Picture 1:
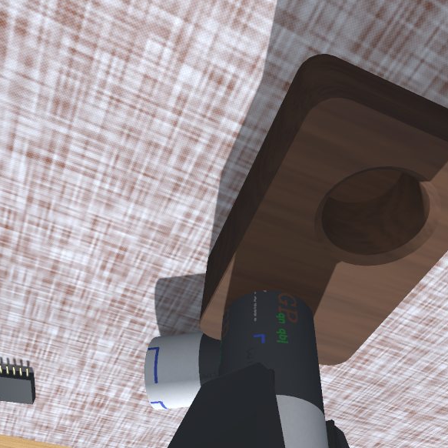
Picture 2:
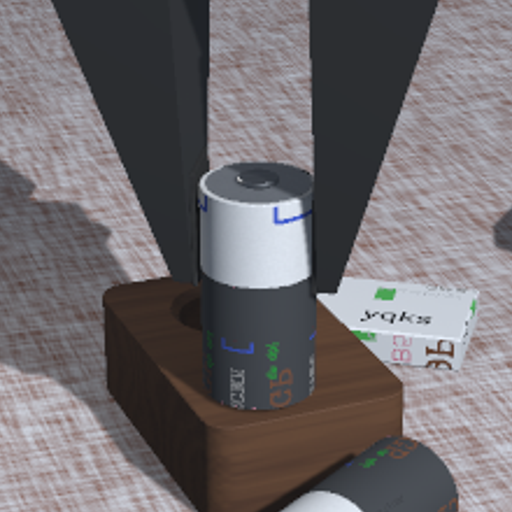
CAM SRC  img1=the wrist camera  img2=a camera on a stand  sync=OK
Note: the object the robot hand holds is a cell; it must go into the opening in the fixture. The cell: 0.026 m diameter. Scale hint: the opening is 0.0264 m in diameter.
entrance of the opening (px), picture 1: (377, 220)
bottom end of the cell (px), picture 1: (268, 320)
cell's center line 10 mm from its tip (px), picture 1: (268, 350)
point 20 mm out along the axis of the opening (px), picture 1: (396, 281)
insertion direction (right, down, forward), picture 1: [-0.03, -0.62, 0.78]
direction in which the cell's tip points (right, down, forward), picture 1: [-0.03, -0.62, 0.78]
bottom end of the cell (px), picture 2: (259, 384)
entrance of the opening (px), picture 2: (231, 307)
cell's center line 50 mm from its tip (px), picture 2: (258, 181)
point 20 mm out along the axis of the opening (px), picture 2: (230, 233)
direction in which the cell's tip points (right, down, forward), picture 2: [-0.01, 0.86, 0.52]
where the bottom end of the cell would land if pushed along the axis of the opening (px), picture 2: (259, 388)
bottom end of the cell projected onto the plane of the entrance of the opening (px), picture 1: (268, 317)
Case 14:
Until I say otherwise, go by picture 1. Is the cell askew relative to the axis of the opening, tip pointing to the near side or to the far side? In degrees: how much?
0°
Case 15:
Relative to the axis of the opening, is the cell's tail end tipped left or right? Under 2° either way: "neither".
neither
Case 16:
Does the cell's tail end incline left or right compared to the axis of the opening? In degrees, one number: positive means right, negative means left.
0
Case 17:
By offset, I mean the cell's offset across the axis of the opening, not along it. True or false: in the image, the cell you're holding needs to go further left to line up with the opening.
False
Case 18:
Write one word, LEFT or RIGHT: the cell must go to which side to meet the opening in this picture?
RIGHT
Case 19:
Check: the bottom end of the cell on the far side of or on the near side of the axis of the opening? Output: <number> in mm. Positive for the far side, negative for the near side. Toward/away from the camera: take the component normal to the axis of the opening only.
31
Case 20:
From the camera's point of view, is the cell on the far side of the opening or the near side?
The far side
